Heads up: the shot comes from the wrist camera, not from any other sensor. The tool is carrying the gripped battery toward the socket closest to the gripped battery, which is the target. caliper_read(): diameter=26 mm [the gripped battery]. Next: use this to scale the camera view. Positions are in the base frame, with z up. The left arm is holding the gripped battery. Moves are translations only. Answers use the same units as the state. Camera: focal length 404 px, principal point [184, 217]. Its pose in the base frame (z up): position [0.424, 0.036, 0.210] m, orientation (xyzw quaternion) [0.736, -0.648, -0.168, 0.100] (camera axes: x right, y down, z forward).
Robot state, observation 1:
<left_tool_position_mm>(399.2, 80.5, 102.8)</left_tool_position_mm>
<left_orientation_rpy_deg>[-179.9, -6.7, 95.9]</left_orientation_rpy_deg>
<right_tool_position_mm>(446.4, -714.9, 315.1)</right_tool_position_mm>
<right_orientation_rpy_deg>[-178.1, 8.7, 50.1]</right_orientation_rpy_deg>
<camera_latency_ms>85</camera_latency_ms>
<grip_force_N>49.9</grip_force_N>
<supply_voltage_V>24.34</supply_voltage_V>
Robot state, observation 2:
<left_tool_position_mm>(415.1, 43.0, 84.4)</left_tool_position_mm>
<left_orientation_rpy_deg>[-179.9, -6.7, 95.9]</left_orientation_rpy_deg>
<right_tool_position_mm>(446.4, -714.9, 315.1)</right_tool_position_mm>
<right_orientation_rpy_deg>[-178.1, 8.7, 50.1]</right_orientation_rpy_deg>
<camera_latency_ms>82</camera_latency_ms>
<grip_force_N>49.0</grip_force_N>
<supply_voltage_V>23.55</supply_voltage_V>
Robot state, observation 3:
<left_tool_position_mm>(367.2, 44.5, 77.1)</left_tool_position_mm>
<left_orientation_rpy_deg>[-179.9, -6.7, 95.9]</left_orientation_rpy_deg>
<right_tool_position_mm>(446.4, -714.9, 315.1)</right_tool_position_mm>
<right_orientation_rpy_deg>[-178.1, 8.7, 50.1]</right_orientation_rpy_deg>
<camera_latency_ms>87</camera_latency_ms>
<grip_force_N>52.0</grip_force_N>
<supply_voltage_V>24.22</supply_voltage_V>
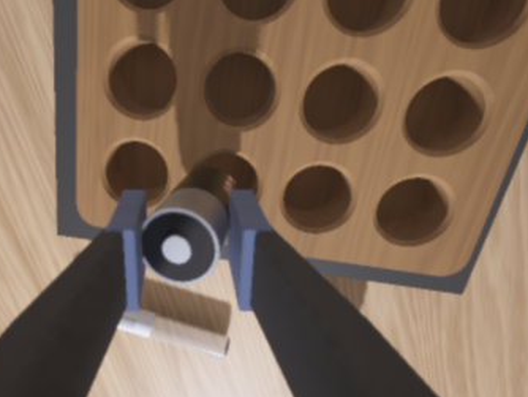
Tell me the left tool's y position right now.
44.5 mm

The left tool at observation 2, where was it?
(415.1, 43.0, 84.4)
